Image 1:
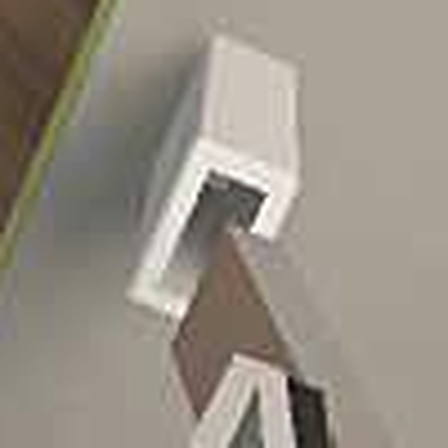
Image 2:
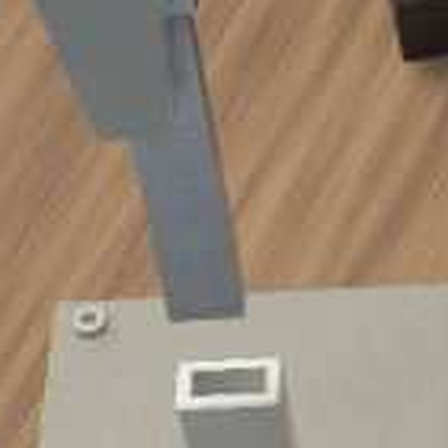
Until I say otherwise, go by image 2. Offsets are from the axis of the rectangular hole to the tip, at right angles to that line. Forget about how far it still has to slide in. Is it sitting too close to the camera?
No

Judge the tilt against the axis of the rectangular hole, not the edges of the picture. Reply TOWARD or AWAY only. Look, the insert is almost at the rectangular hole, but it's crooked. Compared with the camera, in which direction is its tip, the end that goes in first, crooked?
TOWARD

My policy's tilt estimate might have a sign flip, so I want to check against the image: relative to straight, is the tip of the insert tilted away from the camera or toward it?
The tip is tilted toward the camera.
